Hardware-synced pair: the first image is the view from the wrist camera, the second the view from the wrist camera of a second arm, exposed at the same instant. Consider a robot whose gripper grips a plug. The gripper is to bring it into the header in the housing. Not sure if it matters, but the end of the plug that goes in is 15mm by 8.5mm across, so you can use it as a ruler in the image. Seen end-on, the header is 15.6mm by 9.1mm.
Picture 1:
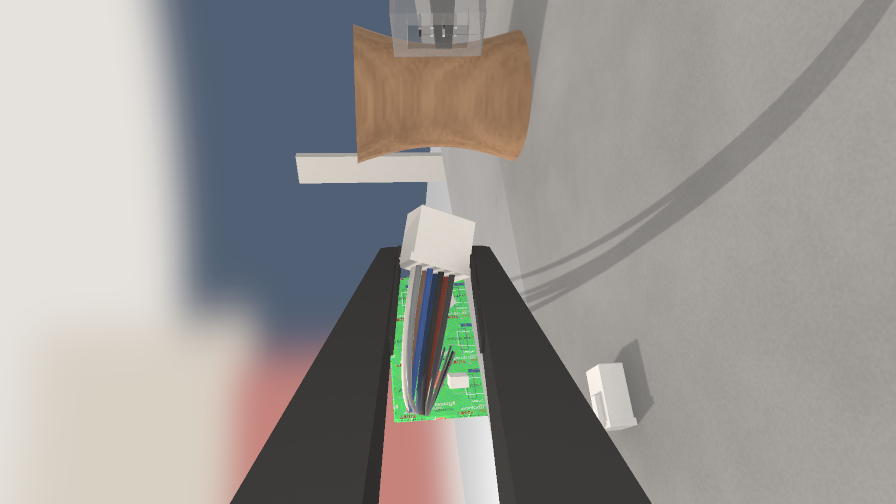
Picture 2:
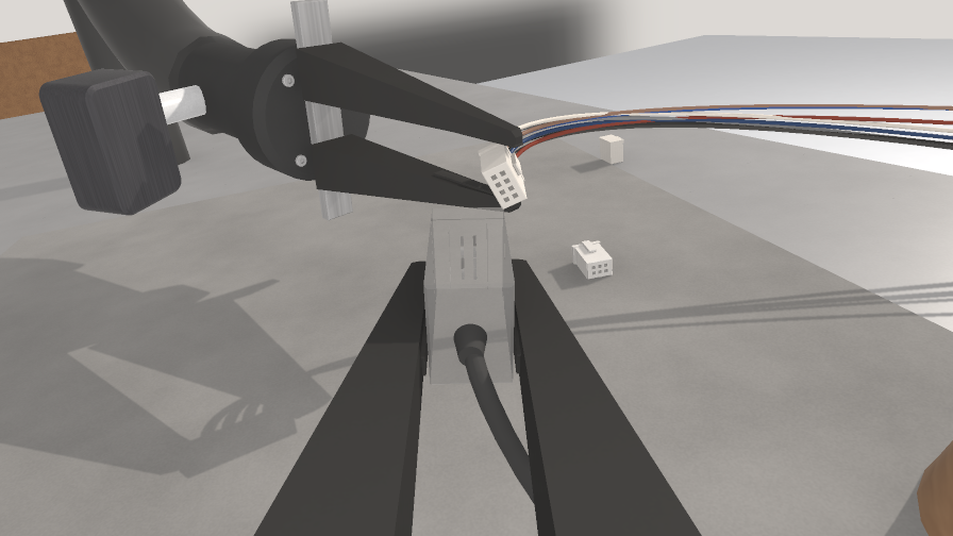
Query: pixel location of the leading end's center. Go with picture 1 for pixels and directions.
(441, 217)
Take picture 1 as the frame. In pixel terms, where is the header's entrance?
(437, 37)
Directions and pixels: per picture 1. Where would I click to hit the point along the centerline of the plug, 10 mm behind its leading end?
(435, 254)
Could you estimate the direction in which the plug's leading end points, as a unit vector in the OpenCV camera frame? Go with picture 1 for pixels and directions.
[0.15, -0.95, 0.29]
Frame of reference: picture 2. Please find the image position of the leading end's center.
(504, 186)
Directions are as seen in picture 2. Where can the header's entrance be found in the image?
(468, 250)
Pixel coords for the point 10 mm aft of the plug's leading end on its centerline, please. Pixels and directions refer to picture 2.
(502, 171)
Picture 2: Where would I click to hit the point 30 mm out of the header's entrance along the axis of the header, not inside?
(467, 204)
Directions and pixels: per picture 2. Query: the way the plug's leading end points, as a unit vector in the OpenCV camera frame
[0.03, 0.62, -0.79]
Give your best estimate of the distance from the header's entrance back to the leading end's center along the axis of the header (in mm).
44.2 mm
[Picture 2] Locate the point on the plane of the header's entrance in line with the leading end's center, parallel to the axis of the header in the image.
(516, 250)
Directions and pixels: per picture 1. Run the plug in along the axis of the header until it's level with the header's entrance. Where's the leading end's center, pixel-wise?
(438, 65)
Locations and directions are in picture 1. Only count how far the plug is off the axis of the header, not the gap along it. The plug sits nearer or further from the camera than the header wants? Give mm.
Further, 11.7 mm.
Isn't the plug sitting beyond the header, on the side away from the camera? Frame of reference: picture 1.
Yes
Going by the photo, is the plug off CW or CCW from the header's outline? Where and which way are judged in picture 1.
It's off 26.9° CW.
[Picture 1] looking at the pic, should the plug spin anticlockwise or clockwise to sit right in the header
anticlockwise
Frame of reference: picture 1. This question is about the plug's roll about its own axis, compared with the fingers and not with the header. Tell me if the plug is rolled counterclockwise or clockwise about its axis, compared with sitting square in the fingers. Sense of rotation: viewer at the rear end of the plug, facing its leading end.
clockwise
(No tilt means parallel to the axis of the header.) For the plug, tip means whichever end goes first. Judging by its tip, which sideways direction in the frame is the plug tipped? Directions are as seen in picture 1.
Right
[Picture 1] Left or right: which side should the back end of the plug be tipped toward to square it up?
Right
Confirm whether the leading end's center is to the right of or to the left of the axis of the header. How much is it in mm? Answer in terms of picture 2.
right, 11.7 mm
